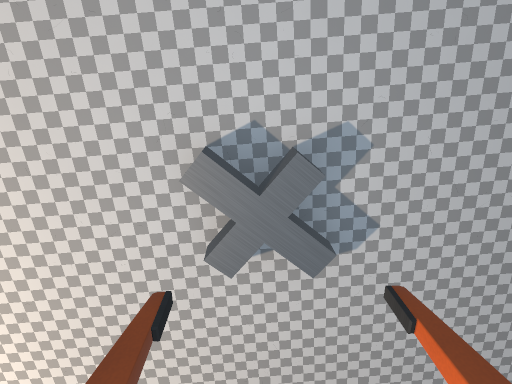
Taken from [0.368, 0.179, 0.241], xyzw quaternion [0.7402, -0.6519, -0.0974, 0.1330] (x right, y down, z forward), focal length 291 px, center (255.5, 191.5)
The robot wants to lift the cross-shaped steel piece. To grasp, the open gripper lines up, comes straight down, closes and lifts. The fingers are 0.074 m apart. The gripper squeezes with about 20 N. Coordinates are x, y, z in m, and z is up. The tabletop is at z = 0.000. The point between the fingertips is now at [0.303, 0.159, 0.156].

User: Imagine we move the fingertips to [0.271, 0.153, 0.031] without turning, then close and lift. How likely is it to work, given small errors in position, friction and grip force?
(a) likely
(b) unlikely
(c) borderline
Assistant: b

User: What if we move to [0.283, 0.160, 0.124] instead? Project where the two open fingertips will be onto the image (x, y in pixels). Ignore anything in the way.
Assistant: [186, 285] and [341, 281]

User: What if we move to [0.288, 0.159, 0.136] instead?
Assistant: [182, 295] and [353, 290]

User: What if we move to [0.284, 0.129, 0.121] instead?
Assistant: [250, 285] and [399, 282]

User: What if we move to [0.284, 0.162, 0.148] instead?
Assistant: [168, 322] and [355, 317]

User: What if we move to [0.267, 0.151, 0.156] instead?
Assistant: [191, 376] and [380, 370]

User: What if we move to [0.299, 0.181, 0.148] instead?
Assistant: [117, 287] and [315, 281]

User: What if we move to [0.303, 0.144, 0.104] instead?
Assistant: [227, 232] and [368, 229]
